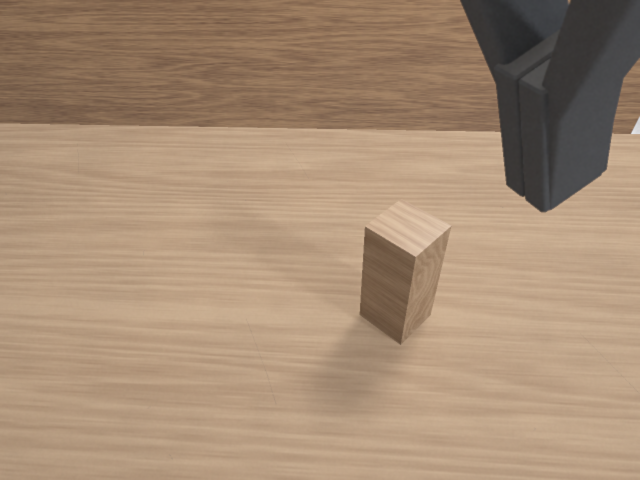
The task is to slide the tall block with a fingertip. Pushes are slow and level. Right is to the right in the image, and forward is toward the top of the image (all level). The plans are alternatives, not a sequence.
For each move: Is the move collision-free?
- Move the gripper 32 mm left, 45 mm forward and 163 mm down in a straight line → No
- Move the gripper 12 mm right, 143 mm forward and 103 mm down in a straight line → Yes
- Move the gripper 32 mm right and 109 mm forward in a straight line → Yes
